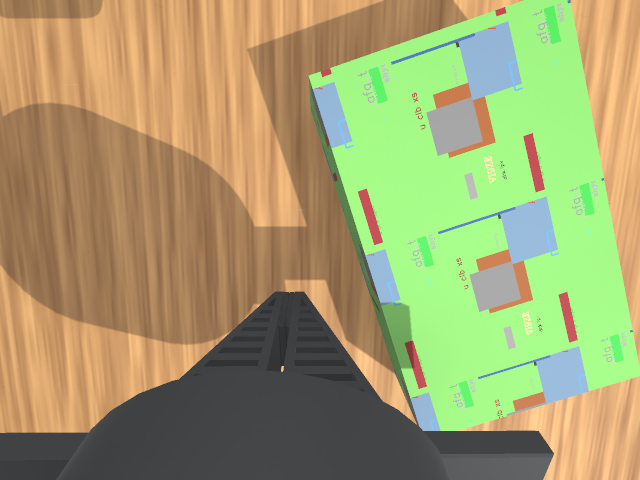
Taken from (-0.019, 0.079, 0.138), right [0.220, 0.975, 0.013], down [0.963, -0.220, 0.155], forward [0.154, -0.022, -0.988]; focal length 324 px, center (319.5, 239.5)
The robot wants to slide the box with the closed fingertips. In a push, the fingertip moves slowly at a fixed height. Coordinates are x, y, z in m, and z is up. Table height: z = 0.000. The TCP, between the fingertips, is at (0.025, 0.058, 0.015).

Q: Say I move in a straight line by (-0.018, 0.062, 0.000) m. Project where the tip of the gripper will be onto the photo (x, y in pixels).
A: (434, 233)

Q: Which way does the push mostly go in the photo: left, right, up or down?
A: right

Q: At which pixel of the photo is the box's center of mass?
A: (459, 229)

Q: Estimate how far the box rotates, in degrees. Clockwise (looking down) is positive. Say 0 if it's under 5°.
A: 0
